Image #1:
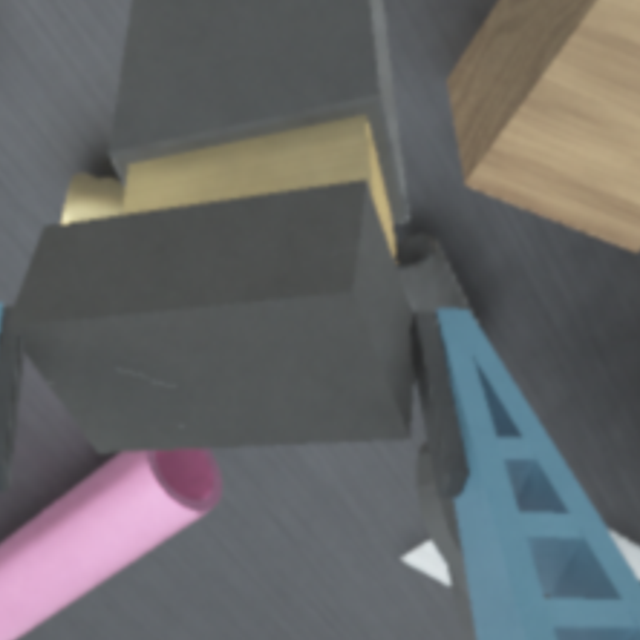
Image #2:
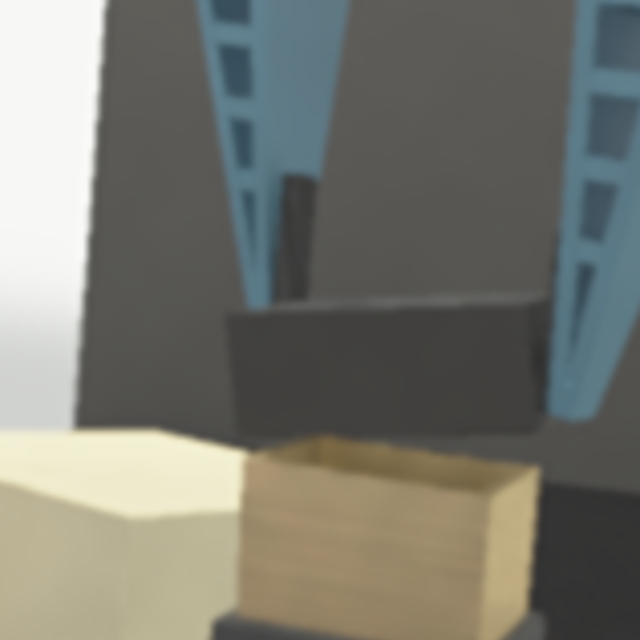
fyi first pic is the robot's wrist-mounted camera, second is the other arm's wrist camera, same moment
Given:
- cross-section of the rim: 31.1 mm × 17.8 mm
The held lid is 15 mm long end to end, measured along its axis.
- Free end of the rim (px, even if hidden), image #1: [260, 299]
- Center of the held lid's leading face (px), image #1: [231, 275]
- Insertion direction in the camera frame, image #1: [0.07, -0.74, 0.67]
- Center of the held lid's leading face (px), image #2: [415, 421]
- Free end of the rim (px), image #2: [394, 463]
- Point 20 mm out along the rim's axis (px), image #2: [404, 299]
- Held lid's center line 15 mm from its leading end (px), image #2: [406, 304]
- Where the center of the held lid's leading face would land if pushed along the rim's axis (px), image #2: [413, 450]
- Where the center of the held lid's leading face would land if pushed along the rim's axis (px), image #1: [232, 252]
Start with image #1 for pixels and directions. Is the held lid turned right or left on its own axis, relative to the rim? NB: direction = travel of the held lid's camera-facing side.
Left
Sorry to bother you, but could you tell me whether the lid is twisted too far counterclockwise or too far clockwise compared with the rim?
Counterclockwise
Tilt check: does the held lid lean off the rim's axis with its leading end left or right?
Right
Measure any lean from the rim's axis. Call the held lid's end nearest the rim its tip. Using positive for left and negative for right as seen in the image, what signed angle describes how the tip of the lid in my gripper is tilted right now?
-8°
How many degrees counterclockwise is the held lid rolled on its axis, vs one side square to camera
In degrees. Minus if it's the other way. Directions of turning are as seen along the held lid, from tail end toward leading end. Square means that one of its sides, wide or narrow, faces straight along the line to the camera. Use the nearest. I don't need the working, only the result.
27
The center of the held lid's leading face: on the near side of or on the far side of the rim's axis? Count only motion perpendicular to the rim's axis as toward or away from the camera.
Near side
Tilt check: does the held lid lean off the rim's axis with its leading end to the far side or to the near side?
Near side
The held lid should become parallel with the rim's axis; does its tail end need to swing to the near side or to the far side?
Near side
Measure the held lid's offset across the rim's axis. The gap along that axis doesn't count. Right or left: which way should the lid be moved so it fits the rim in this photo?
right
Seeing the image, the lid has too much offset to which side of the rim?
The left
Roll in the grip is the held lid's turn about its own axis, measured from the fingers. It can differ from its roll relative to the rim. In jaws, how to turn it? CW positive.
+23°
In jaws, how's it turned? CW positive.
-23°
